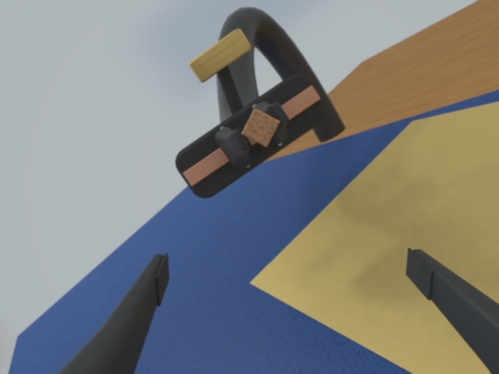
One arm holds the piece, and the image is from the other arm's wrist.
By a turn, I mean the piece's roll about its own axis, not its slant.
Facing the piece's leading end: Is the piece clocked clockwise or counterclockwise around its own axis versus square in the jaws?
counterclockwise

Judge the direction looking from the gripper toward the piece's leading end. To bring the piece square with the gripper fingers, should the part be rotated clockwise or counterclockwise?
counterclockwise

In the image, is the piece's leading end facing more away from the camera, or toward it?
toward

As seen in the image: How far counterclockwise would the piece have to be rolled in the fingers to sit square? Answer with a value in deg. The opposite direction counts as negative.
-29
